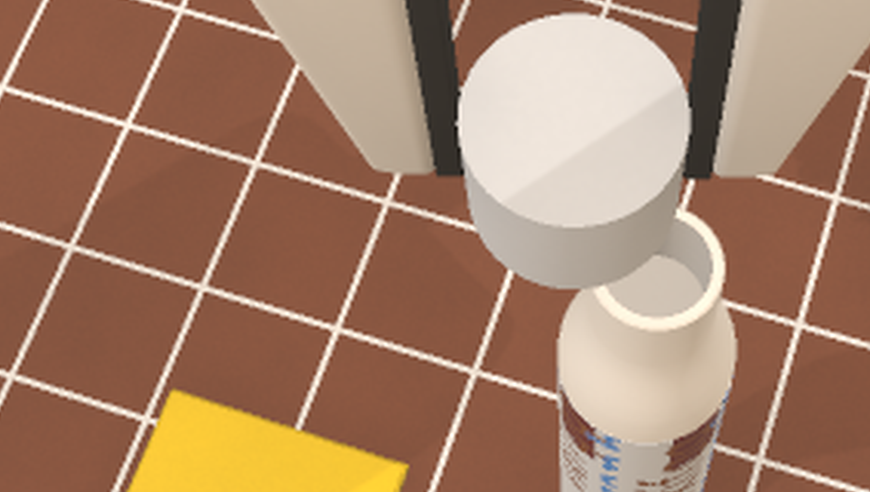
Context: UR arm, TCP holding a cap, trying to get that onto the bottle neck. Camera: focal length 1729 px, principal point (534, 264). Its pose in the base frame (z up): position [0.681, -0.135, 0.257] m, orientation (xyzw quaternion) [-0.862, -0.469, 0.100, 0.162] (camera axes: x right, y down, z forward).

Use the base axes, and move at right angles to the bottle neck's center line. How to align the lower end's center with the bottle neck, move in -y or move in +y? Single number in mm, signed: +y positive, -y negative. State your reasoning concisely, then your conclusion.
Move right ≈ 8.1 mm, along [0.60, 0.80, 0.00]
Move away from the camera ≈ -2.6 mm, along [-0.80, 0.60, 0.00]
y: 8.1 × 0.8 + -2.6 × 0.6 = 4.9 mm
Final answer: 4.9

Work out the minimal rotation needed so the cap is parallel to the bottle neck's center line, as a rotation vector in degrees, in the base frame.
[-1, -2, 0]

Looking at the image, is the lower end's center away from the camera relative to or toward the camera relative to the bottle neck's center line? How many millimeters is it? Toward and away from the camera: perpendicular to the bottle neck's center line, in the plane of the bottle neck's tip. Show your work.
Lower end at (573, 190), bottle neck at (656, 265)
Gap along the axis ≈ 10.2 mm
Pushed straight on, it lands at (573, 234)
Its miss has a component of 25.8 px away from the camera
Scale that way ≈ 9.76 px/mm
Offset = 25.8 / 9.76 = 2.6 mm
Final answer: 2.6 mm away

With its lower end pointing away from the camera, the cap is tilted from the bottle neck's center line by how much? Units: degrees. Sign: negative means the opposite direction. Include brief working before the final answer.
If it were straight, the cap would be seen about 24° from end-on
It's seen about 22° from end-on
Its tail end leans 24 - 22 = 2° toward the camera, so its lower end points away from the camera
Final answer: 2

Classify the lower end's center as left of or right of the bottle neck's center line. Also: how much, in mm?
8.1 mm left

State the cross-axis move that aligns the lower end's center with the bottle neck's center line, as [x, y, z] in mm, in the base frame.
[6.9, 4.9, 0.0]
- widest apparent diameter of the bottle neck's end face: 137 px
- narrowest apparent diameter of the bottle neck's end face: 126 px
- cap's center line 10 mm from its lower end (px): (573, 146)
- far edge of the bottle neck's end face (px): (659, 203)
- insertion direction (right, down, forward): [0.02, 0.37, 0.93]
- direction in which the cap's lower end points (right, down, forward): [0.02, 0.33, 0.94]
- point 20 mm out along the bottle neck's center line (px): (667, 176)
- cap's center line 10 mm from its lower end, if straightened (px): (573, 141)
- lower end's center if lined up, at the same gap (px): (661, 222)
